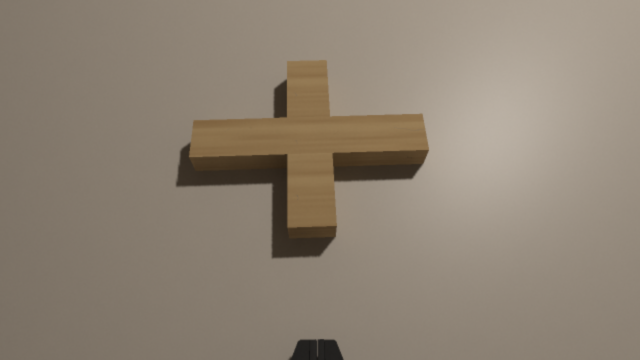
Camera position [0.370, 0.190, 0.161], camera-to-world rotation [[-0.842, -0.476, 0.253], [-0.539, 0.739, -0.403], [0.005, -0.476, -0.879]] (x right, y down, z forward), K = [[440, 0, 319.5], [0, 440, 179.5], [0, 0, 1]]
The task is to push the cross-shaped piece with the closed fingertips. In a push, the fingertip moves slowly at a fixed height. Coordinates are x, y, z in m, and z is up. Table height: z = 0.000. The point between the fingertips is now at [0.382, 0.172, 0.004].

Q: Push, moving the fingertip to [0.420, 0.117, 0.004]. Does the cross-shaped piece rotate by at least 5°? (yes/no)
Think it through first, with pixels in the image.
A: The push goes from [317, 344] to [311, 171].
In the image, it goes mostly up.
The center of mass is at [309, 142].
The push's line passes through the center of mass.
Pushing up, through the center of mass, slides it with almost no turn.
Answer: no

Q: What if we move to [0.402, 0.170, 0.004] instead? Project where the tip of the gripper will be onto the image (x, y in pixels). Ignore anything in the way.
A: [271, 307]

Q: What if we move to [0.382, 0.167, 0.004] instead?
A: [324, 331]

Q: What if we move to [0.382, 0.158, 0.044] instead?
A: [344, 276]

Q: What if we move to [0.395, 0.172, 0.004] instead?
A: [285, 322]

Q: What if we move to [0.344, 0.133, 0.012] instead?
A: [474, 303]
